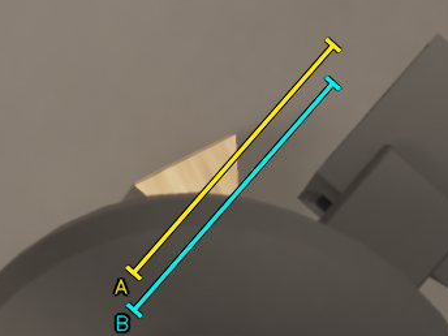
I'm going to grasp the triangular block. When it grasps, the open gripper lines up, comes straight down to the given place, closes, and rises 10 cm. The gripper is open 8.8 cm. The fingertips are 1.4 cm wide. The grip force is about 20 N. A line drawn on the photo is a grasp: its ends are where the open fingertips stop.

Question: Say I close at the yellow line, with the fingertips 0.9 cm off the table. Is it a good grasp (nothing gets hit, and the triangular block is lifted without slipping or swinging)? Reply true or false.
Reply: true
